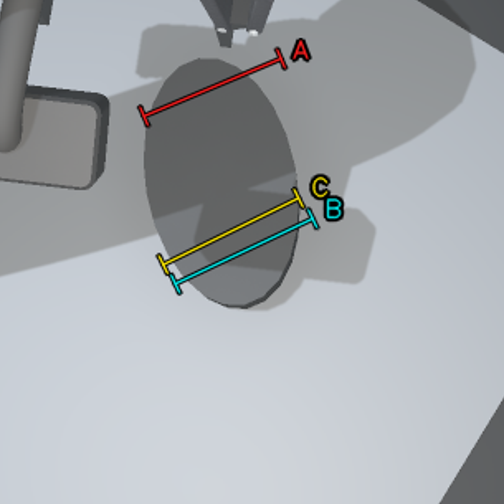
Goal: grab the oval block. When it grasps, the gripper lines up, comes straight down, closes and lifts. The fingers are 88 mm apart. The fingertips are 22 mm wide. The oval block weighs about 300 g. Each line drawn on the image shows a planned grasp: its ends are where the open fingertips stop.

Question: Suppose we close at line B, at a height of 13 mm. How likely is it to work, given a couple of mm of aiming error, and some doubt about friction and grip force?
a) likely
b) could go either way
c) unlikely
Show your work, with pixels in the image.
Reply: Open fingertips: (175, 283) and (312, 218)
Way in: clear.
The fingers overlap it by 21 mm from their tips.
Width at the pads: 78 mm
Once gripped, the pads press on it about 20° from head-on.
Weight: about 300 g
Center of mass: (223, 184), 41 mm horizontally from the middle of where it's gripped
The pads can hold that.
Answer: a
